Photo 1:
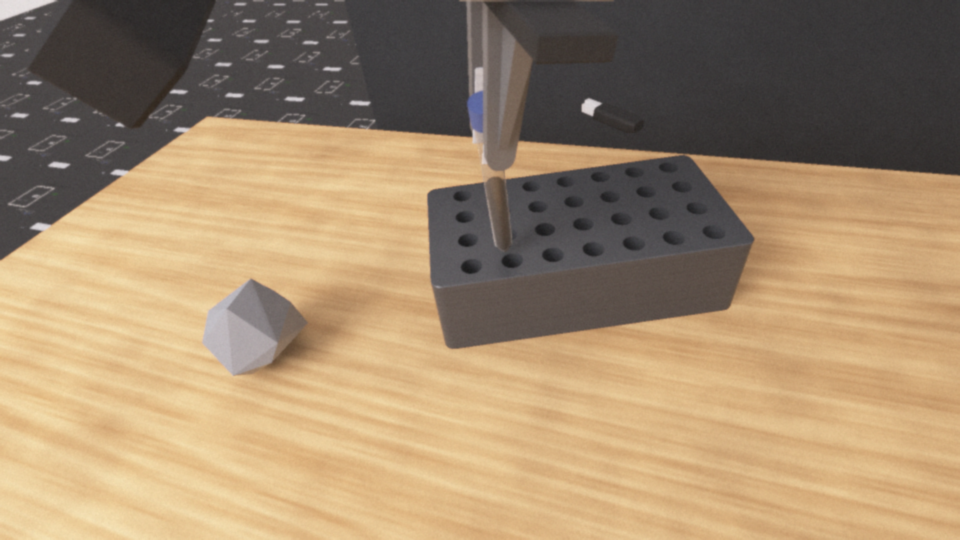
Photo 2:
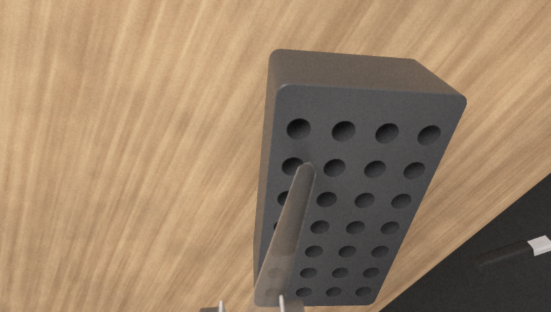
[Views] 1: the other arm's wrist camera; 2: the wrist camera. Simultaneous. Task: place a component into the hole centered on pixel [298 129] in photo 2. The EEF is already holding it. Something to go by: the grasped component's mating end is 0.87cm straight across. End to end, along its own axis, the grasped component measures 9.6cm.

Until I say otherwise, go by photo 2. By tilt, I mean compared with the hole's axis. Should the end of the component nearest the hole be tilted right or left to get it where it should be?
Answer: left
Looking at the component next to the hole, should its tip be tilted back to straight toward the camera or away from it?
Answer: Its tip should be tilted back toward the camera.
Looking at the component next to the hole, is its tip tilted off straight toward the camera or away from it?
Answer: Its tip is tilted off away from the camera.
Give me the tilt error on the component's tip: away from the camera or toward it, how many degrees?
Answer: Away from the camera, 9.9°
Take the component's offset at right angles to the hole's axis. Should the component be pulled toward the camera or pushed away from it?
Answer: pulled
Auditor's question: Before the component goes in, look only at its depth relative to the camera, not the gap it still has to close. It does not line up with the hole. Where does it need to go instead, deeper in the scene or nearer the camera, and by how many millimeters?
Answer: Nearer the camera, 19 mm
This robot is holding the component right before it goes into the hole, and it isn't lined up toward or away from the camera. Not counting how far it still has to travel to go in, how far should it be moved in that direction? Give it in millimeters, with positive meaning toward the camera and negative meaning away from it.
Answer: +19 mm
